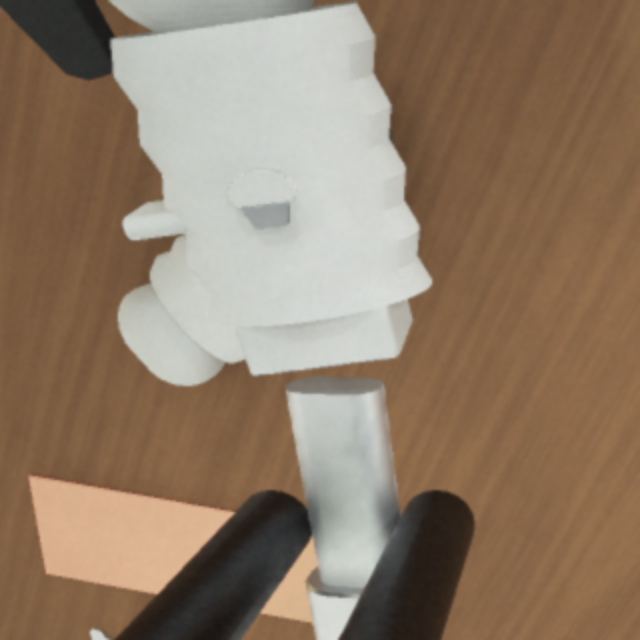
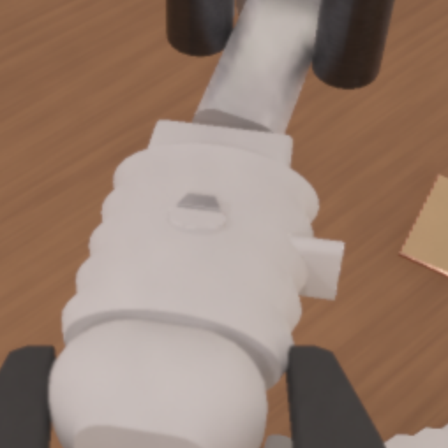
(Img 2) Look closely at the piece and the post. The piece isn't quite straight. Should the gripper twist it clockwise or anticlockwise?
clockwise
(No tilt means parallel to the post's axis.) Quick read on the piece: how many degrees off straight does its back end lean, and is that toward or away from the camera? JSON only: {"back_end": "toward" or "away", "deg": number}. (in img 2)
{"back_end": "toward", "deg": 8}
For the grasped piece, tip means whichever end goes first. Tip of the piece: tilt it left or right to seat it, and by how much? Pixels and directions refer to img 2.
Right by 5°
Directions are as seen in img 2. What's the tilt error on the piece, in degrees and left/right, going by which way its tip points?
5° left
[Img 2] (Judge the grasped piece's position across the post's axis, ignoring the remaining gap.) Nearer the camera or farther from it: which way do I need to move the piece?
Nearer the camera.
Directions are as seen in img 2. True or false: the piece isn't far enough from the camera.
False
